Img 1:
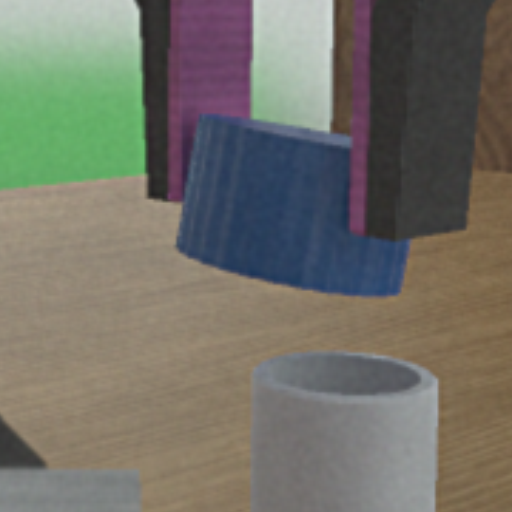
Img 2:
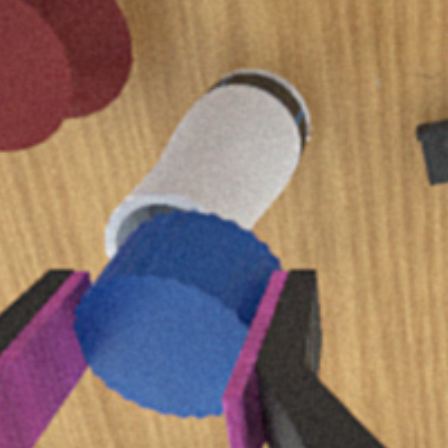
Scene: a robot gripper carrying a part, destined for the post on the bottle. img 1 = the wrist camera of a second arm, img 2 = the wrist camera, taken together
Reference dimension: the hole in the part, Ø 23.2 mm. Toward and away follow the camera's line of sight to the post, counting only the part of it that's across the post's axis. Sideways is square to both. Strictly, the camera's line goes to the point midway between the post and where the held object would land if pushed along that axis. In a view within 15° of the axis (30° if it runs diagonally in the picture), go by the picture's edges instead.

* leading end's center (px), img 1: (286, 268)
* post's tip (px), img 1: (344, 373)
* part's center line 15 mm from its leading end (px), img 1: (309, 149)
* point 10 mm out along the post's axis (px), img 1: (345, 291)
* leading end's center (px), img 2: (206, 282)
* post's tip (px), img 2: (167, 250)
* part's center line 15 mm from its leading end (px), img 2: (172, 342)
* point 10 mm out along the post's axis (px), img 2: (148, 277)
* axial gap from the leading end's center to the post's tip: 11 mm
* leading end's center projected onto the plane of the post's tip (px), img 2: (223, 252)
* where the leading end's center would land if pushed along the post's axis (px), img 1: (285, 356)
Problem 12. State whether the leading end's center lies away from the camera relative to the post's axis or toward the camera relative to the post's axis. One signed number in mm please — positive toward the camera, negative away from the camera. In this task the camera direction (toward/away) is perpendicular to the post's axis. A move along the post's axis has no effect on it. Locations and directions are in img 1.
-7
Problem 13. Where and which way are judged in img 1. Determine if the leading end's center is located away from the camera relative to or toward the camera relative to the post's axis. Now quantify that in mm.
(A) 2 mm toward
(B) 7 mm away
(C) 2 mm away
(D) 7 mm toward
B
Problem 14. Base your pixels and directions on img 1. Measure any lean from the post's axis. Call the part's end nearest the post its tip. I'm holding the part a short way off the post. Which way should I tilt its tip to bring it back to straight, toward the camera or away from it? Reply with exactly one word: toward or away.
away
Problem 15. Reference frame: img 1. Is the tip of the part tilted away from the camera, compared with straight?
No
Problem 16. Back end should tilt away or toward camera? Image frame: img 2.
toward
